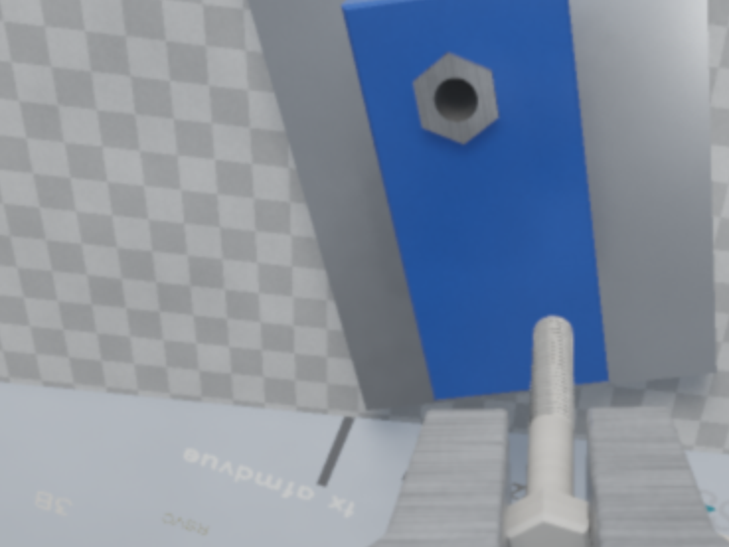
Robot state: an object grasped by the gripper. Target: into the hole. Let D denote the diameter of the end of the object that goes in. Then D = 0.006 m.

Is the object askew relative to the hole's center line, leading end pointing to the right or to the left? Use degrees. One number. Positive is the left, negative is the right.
-1

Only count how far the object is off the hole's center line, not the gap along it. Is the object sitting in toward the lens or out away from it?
out

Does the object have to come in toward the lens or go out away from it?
in

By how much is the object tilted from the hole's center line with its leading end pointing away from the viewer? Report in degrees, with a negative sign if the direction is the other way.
-4

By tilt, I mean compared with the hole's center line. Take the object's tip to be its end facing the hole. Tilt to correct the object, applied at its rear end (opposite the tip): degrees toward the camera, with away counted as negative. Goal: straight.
4°
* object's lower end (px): [553, 331]
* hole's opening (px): [456, 100]
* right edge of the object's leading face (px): [572, 333]
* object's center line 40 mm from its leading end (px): [549, 528]
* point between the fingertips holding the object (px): [548, 470]
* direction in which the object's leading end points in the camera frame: [0.03, -0.59, 0.81]
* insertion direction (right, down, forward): [0.01, -0.54, 0.84]
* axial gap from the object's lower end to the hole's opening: 30.7 mm
